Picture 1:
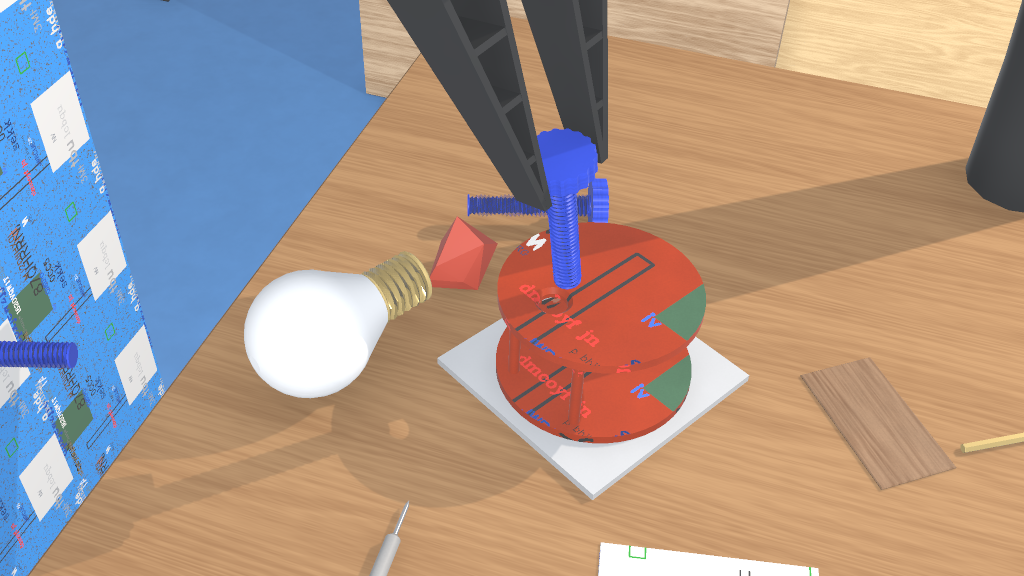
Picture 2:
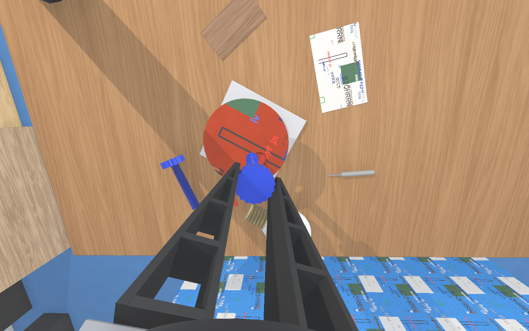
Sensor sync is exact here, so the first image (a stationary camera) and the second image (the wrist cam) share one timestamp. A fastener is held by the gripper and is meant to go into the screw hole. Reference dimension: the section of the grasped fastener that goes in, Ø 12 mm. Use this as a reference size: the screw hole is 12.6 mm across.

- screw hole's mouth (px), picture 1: (553, 300)
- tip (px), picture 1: (567, 279)
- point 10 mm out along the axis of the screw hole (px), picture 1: (554, 283)
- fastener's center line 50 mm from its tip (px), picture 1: (561, 195)
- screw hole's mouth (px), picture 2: (259, 159)
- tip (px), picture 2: (251, 157)
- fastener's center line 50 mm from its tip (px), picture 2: (253, 175)
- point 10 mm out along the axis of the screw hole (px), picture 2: (258, 161)
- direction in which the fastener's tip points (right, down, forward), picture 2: [-0.09, -0.32, 0.94]
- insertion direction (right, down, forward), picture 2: [0.05, -0.26, 0.96]
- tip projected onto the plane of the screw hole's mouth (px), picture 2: (252, 156)
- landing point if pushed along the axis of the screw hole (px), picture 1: (566, 292)

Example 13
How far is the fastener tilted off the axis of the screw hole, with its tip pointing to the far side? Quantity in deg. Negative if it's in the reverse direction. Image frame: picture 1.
7

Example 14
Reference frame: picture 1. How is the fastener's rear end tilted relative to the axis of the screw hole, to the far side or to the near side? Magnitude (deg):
near side, 7 deg

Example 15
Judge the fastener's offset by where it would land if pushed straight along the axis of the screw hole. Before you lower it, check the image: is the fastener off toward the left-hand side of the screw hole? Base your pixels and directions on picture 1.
No

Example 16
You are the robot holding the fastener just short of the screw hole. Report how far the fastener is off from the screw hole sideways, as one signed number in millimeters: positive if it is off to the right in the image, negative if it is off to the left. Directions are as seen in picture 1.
+5 mm

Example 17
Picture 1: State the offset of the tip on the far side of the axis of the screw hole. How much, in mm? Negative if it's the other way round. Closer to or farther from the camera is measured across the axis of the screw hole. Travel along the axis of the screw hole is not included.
6

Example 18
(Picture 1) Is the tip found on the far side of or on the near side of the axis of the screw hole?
far side

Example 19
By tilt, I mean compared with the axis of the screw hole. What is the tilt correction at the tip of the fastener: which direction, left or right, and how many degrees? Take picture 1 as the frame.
Left, 6°

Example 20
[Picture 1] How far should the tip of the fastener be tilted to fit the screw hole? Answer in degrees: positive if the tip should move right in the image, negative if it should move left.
-6°

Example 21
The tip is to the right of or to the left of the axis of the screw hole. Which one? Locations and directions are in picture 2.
left

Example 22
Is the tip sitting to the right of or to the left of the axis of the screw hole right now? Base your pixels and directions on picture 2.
left
